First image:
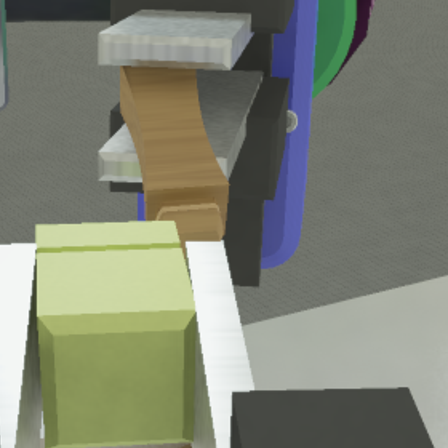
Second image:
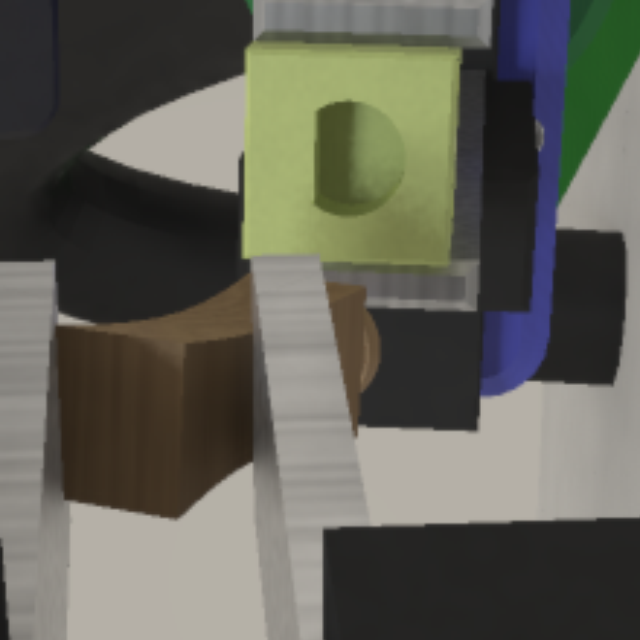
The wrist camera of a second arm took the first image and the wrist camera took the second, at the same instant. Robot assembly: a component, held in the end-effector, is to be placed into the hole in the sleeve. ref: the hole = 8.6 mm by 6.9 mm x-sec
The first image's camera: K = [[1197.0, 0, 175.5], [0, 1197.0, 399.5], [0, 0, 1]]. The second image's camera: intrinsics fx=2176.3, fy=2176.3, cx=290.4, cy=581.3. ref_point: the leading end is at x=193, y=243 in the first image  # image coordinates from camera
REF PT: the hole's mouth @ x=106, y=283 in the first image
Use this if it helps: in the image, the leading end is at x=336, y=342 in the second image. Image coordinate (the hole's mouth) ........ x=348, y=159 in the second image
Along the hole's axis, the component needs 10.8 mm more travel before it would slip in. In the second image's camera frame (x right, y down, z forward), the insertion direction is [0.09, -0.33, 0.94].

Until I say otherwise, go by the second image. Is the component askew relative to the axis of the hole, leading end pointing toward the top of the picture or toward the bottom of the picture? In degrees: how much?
4° down

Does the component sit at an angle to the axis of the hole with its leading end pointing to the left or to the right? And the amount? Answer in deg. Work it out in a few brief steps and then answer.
Leading end at x=336, y=342
30 mm back along its center line: x=134, y=415
If it were straight, that would be at x=302, y=458
The difference has a component of 170.9 px to the left
At about 16.69 px/mm, that's 170.9 / 16.69 = 10.2 mm
Its tail end leans asin(10.2 / 30) = 20° that way, so its leading end points to the right
Answer: 20° right

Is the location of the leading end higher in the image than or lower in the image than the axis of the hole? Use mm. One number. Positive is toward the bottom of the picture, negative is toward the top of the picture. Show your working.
Leading end at x=336, y=342, hole at x=348, y=159
Gap along the axis ≈ 10.8 mm
Pushed straight in, it lands at x=345, y=310
Its miss has a component of 151.5 px toward the bottom of the picture
Scale that way ≈ 13.14 px/mm
Offset = 151.5 / 13.14 = 11.5 mm
Answer: 11.5
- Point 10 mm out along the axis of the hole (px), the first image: x=102, y=248
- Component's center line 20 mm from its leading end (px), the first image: x=170, y=140
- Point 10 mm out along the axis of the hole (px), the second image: x=339, y=180
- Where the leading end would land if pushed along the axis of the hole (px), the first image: x=204, y=280

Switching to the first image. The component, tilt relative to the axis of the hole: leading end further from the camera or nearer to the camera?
Further
